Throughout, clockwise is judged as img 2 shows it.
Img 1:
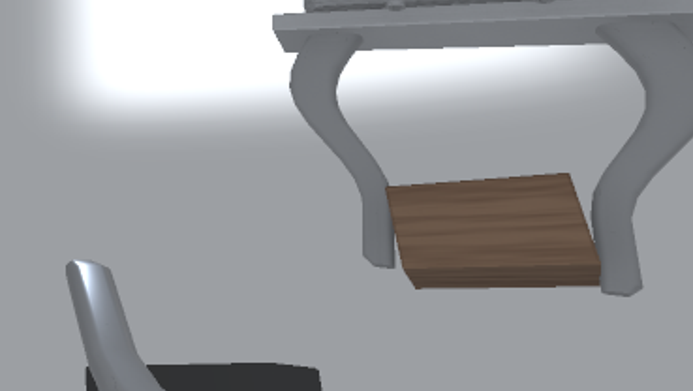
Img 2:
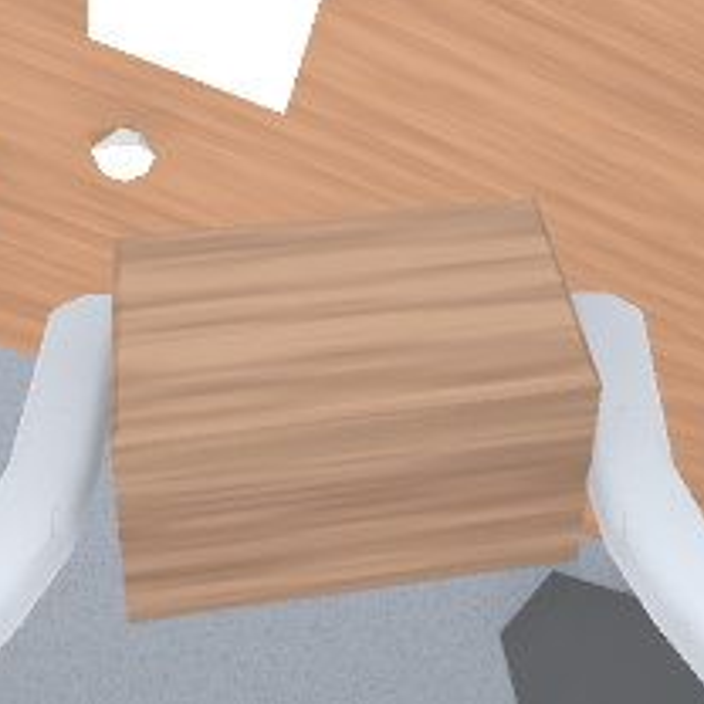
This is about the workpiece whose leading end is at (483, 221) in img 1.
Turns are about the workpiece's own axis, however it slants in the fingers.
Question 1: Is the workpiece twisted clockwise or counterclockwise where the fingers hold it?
Counterclockwise

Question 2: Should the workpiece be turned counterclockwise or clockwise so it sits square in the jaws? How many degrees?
Clockwise, 9.1 degrees

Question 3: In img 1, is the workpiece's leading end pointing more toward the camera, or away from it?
Toward
